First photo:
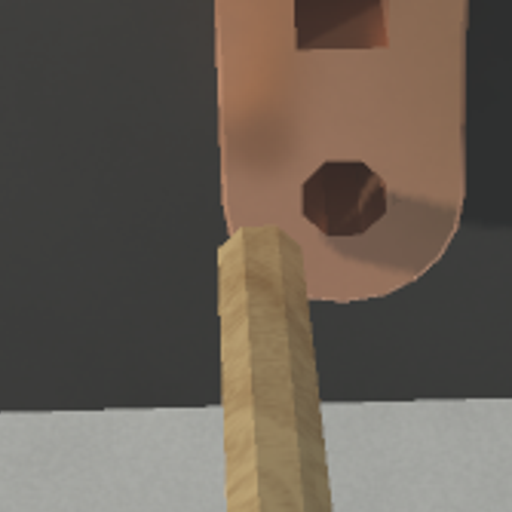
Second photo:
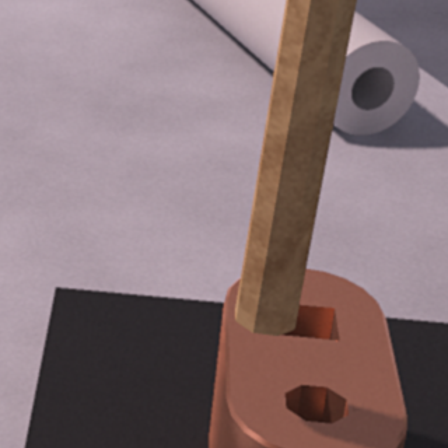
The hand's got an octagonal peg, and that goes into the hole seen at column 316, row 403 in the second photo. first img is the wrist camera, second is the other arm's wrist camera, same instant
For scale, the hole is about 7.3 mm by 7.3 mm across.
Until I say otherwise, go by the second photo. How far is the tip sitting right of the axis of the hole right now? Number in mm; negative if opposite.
-7.3
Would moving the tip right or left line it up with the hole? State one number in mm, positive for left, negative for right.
-7.3
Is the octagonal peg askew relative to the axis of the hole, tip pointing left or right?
left
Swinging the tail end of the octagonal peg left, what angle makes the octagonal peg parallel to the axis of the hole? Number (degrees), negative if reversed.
+2
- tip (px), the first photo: (260, 263)
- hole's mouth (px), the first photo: (343, 198)
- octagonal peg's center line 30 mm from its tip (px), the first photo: (276, 483)
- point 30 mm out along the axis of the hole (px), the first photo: (360, 388)
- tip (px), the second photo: (264, 318)
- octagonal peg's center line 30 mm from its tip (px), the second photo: (306, 84)
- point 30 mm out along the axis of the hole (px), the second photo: (350, 182)
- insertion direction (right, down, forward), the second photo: [-0.01, 0.89, 0.45]
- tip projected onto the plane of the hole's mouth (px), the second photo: (254, 396)
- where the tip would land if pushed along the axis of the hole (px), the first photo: (260, 199)
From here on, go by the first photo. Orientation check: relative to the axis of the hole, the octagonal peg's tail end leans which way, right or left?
right
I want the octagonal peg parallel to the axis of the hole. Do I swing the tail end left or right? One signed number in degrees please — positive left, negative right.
+2
